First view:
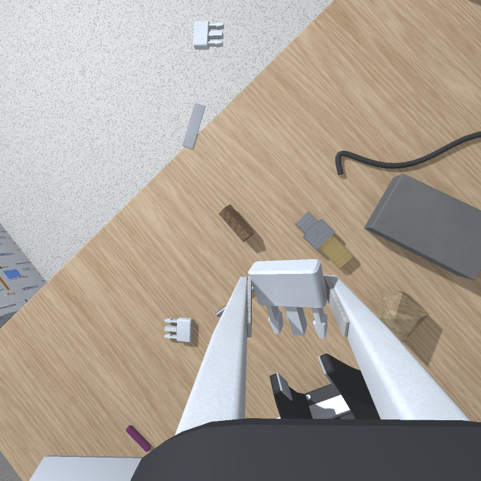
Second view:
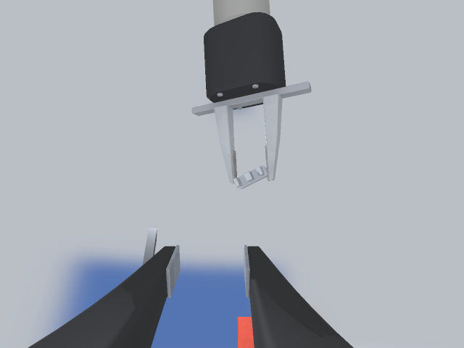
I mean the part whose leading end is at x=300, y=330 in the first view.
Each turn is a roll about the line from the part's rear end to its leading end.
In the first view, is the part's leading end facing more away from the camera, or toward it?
away
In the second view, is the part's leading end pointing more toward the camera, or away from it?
toward
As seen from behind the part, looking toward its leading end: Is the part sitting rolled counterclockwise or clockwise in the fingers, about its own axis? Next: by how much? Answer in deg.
clockwise, 22 degrees
